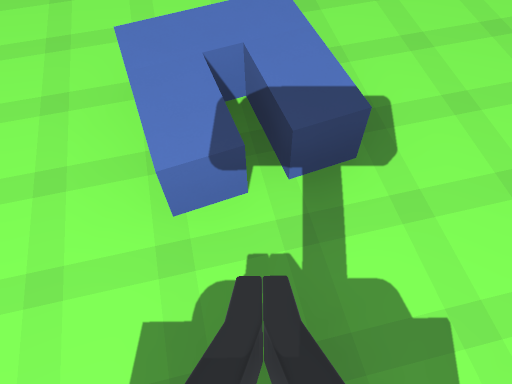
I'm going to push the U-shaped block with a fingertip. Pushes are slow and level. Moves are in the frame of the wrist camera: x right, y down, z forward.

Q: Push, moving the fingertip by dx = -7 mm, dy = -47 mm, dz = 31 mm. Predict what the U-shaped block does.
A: It slides along with almost no turn.

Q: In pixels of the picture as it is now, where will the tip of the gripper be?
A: (241, 148)

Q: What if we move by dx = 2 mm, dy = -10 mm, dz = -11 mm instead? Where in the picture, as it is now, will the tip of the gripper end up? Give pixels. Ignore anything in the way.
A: (270, 270)

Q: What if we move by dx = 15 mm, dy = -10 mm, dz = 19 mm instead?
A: (304, 254)

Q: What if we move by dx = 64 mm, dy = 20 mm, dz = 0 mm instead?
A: (478, 365)

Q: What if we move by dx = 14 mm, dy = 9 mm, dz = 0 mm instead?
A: (309, 327)
